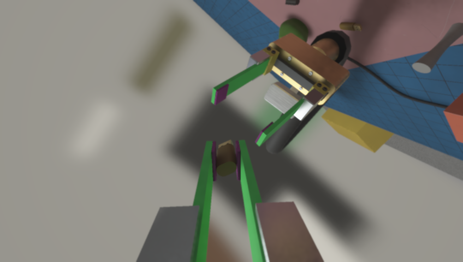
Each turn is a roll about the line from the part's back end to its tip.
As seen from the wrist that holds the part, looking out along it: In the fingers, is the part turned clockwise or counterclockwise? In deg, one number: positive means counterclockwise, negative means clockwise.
+25
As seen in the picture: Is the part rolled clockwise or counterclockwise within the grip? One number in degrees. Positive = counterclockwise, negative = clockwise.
+25
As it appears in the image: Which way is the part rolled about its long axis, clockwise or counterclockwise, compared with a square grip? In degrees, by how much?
counterclockwise, 25 degrees
